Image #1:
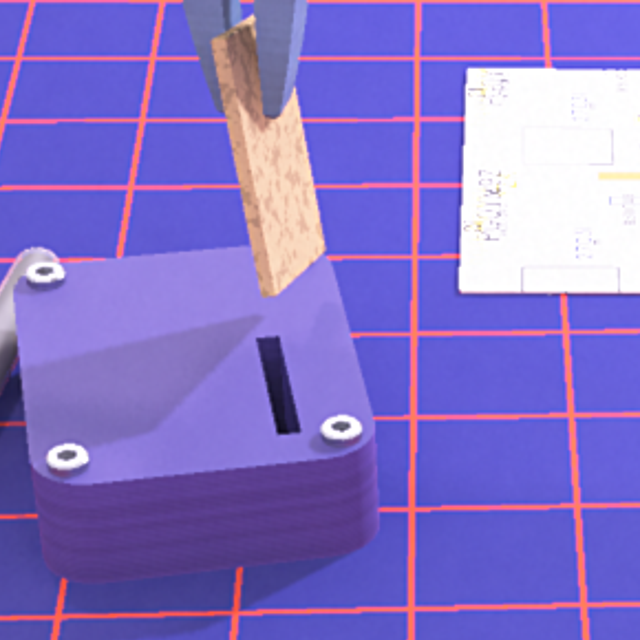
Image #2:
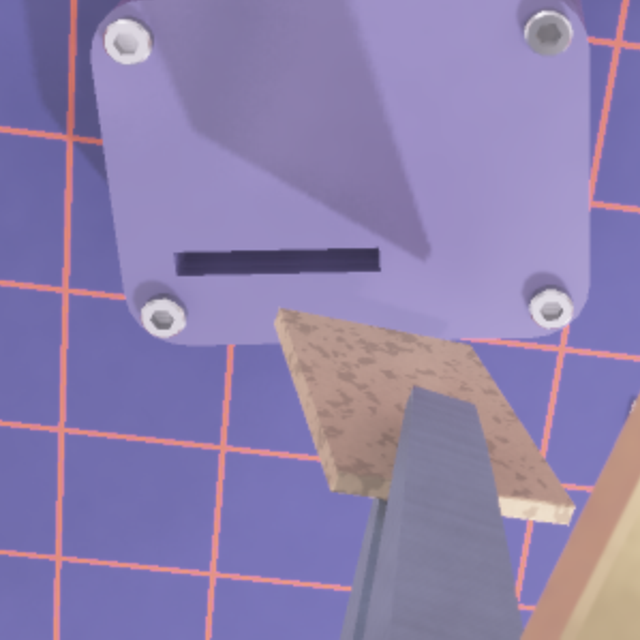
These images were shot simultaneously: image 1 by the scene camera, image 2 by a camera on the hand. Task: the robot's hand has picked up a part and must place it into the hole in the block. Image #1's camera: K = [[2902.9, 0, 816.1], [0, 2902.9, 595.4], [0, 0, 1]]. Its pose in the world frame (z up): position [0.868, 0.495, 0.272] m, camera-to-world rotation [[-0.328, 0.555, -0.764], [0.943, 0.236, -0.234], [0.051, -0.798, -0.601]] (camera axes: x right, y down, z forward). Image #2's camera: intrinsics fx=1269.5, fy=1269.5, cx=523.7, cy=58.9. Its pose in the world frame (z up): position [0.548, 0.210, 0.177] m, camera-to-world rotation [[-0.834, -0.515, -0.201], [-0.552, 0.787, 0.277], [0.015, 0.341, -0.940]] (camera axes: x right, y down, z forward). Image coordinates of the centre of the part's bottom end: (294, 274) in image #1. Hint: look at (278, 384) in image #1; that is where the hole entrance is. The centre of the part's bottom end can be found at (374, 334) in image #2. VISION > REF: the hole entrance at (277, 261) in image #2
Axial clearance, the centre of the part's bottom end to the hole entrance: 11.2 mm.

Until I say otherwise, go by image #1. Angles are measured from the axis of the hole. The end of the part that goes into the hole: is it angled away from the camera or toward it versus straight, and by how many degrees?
Toward the camera, 18°
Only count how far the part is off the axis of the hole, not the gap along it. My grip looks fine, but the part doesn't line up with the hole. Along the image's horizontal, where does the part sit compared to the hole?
To the right of it.
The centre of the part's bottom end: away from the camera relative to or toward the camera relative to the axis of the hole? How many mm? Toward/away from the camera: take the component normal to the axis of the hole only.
Away, 14.8 mm
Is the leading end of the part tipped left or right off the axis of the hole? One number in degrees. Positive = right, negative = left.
+7
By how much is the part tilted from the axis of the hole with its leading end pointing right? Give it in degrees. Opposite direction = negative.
+7
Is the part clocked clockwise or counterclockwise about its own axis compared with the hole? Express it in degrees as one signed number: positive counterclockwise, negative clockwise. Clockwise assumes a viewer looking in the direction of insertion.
-22
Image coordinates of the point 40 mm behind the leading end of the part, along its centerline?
(246, 24)
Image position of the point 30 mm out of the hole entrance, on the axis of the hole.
(266, 217)
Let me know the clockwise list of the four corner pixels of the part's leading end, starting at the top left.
(261, 298), (312, 252), (325, 251), (275, 296)
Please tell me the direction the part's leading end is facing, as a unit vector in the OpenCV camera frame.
[0.12, 0.93, 0.35]
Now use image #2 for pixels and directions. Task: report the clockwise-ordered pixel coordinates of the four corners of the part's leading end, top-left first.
(279, 306), (469, 344), (464, 359), (273, 323)
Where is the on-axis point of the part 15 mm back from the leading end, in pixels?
(401, 386)
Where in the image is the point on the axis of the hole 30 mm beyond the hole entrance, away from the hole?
(235, 386)
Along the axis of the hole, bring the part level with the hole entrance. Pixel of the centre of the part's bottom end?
(382, 291)
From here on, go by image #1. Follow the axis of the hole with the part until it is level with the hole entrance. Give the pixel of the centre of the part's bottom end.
(298, 333)
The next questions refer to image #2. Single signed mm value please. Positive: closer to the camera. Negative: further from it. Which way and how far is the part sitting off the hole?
-0.7
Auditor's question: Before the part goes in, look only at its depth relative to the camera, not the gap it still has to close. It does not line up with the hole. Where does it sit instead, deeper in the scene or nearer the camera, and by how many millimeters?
Deeper in the scene, 0.7 mm
